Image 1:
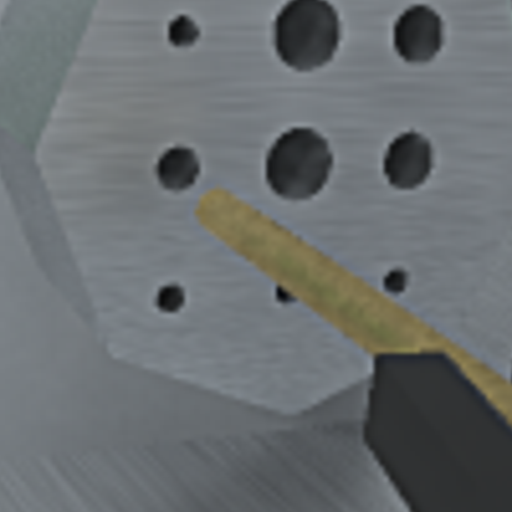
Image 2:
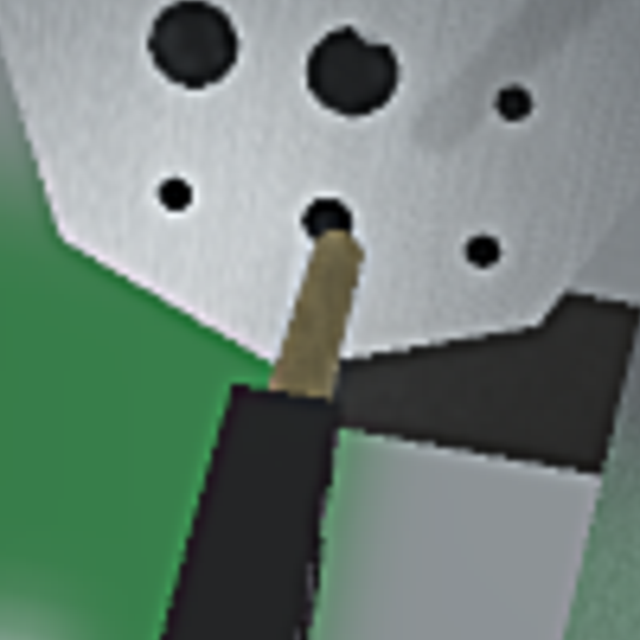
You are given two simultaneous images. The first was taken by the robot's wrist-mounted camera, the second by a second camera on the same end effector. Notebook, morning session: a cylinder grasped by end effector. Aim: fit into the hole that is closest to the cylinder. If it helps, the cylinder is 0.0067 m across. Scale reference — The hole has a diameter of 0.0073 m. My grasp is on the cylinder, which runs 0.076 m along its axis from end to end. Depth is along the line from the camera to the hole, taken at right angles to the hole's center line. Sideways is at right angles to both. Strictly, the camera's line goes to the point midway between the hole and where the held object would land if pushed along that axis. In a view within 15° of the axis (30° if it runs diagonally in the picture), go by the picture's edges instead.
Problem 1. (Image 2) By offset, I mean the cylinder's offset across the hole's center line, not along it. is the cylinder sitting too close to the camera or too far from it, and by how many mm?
too close to the camera, 1.8 mm

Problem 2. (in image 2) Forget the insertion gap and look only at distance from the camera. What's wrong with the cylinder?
Too close to the camera.

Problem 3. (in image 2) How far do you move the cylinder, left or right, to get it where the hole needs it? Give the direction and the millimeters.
2.9 mm left

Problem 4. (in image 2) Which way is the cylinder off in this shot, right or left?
It's off to the right.

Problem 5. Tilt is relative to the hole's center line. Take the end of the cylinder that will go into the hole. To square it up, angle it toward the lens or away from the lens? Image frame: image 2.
Toward the lens

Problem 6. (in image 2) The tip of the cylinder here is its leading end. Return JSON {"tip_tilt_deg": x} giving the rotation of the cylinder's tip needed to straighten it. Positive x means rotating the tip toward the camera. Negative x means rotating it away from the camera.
{"tip_tilt_deg": 2.8}

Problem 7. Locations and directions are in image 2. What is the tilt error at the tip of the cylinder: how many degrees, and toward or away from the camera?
2.8° away from the camera
